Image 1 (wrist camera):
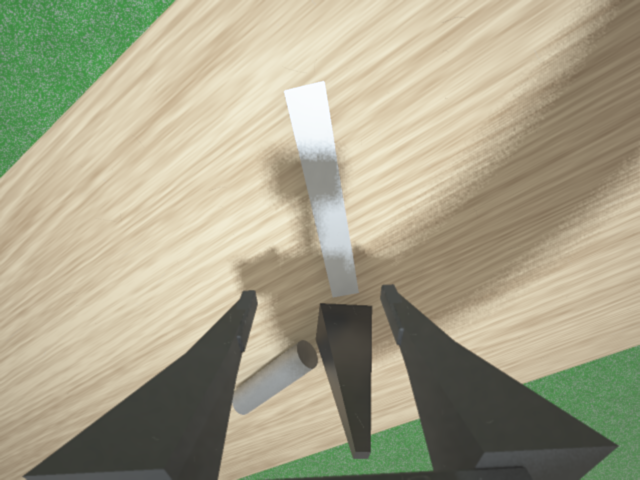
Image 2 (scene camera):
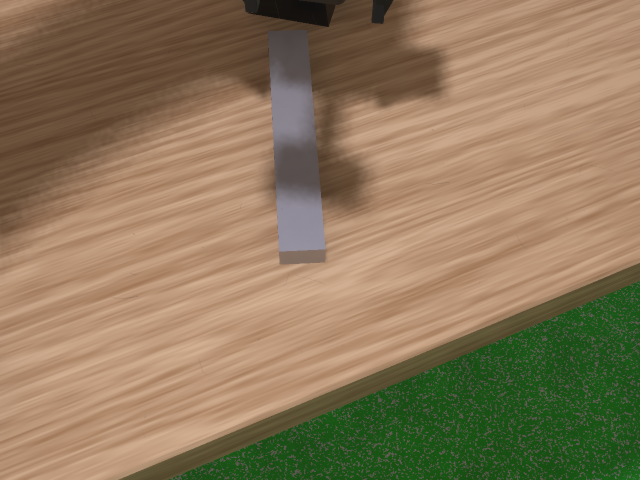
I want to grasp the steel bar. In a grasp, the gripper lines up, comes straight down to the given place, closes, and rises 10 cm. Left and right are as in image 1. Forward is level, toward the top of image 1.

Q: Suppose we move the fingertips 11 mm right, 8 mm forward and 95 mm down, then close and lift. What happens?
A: It's held firmly, and lifts cleanly.

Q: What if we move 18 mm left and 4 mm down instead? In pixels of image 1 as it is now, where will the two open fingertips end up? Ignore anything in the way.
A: [224, 292] and [344, 287]

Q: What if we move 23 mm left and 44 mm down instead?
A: [234, 253] and [329, 249]

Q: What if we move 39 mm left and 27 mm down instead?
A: [201, 267] and [306, 263]

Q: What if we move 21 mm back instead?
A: [261, 326] and [375, 321]

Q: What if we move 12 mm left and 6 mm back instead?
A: [235, 307] and [355, 301]

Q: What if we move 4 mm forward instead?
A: [256, 291] and [381, 286]

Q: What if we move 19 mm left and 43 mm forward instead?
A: [200, 220] and [348, 215]

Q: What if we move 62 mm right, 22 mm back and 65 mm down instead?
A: [354, 261] and [433, 257]
